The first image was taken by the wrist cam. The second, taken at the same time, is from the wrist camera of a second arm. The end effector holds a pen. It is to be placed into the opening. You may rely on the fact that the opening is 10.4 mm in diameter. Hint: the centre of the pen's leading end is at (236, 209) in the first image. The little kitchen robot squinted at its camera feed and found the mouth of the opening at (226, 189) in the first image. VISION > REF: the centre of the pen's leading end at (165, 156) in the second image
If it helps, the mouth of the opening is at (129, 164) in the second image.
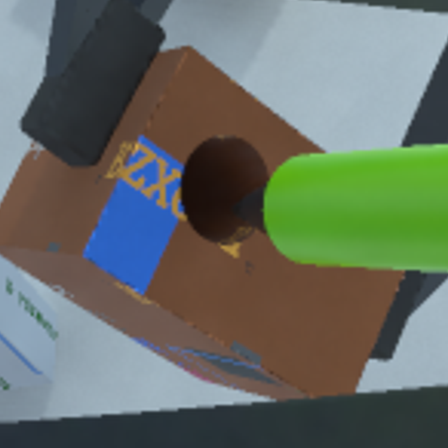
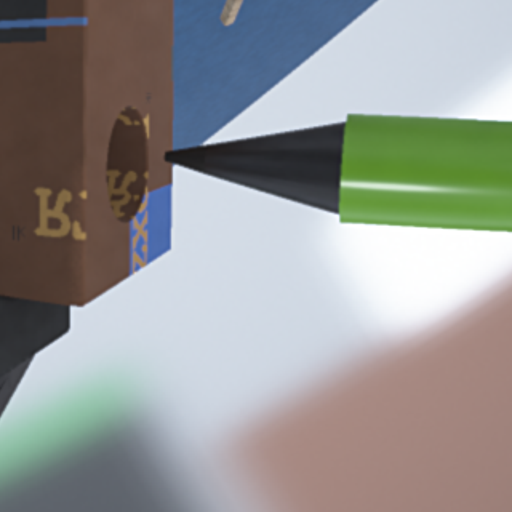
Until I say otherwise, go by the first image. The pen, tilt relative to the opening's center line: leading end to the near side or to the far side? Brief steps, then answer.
Leading end at (236, 209)
30 mm back along its center line: (391, 208)
If it were straight, that would be at (402, 213)
The difference has a component of 11.3 px to the near side
At about 10.35 px/mm, that's 11.3 / 10.35 = 1.1 mm
Its tail end leans asin(1.1 / 30) = 2° that way, so its leading end points to the far side
So: far side
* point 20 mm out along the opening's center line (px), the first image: (325, 189)
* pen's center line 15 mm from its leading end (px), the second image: (334, 167)
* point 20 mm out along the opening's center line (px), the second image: (359, 172)
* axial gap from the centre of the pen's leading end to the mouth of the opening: 2.8 mm
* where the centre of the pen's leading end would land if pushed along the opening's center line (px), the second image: (136, 155)
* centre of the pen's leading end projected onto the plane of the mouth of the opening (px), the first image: (223, 209)
